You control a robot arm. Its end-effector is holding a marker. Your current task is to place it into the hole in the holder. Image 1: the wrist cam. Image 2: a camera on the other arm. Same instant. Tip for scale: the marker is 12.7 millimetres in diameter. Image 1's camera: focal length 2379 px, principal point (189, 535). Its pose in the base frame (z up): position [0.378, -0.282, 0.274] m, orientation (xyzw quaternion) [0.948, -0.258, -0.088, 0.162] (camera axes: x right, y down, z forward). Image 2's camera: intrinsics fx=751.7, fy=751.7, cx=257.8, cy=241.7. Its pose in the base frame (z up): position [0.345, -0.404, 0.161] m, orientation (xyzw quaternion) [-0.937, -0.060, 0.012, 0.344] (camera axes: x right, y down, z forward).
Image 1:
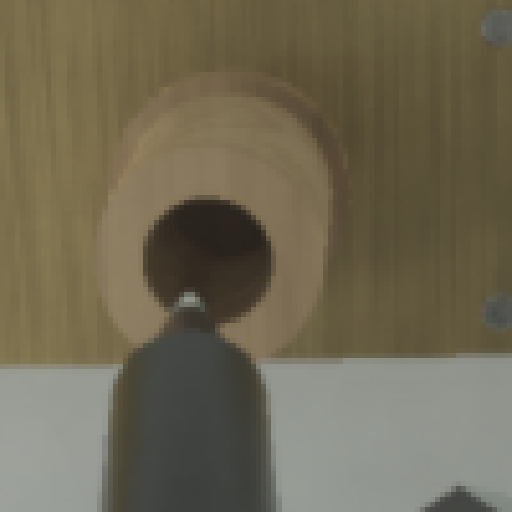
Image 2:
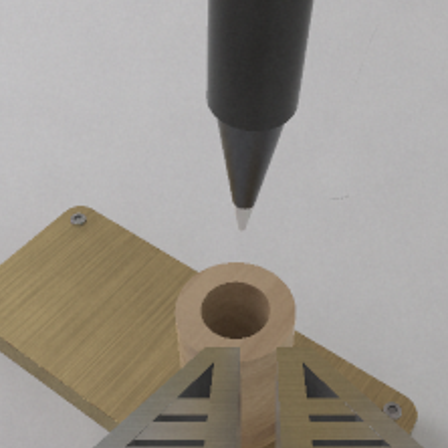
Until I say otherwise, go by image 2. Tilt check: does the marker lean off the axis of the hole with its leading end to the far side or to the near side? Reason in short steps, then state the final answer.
Leading end at (241, 227)
30 mm back along its center line: (252, 95)
If it were straight, that would be at (242, 84)
The difference has a component of 10.1 px to the near side
At about 4.6 px/mm, that's 10.1 / 4.6 = 2.2 mm
Its rear end leans asin(2.2 / 30) = 4° that way, so its leading end points to the far side
Answer: Far side

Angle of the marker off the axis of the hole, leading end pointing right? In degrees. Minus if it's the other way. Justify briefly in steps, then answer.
Leading end at (241, 227)
30 mm back along its center line: (252, 95)
If it were straight, that would be at (242, 84)
The difference has a component of 10.3 px right
At about 7.27 px/mm, that's 10.3 / 7.27 = 1.4 mm
Its rear end leans asin(1.4 / 30) = 3° that way, so its leading end points left
Answer: -3

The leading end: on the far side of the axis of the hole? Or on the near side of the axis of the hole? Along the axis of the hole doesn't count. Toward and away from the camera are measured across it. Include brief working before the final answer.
Image 2: leading end at (241, 227), hole at (235, 309)
Image 1: leading end at (189, 300), hole at (208, 262)
Let g be the gap along the axis, d the offset away from image 2's camera, and s the offset to the right in image 2
s ≈ 1.1 mm
In image 2 it looks 13.8 mm out along the axis: 0.57 g + 0.82 d - 0.01 s = 13.8
In image 1 it looks 3.8 mm out along the axis: 0.25 g - 0.54 d - 0.8 s = 3.8
Solving: g = 22.0 mm, d = 1.5 mm
Answer: Far side

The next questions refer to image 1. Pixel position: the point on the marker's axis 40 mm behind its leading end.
(189, 452)

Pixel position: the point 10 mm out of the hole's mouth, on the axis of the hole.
(200, 287)

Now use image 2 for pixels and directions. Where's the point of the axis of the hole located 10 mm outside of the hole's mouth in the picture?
(235, 277)

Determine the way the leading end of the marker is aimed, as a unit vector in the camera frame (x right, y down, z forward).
[-0.07, 0.59, 0.81]

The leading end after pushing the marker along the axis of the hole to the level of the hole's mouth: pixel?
(241, 303)

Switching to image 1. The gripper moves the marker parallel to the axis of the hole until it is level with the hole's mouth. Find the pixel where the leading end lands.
(207, 243)
